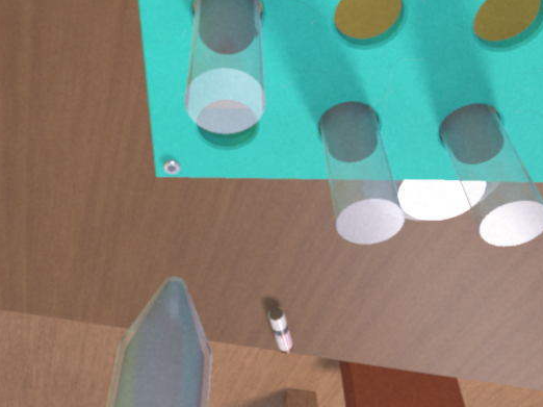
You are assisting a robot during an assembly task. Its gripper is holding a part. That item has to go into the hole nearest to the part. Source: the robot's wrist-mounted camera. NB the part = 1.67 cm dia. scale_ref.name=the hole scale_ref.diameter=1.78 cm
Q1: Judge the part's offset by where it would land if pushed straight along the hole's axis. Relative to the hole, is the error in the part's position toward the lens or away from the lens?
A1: Toward the lens

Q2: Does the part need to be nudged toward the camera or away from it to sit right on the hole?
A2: Away from it

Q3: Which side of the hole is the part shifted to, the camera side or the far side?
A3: The camera side, 12.2 mm.

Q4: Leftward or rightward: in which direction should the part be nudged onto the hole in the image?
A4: Rightward

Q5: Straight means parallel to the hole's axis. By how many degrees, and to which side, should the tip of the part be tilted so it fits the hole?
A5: 2° to the left

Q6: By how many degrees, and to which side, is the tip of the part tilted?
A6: 2° to the right

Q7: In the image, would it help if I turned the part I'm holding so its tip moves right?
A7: No
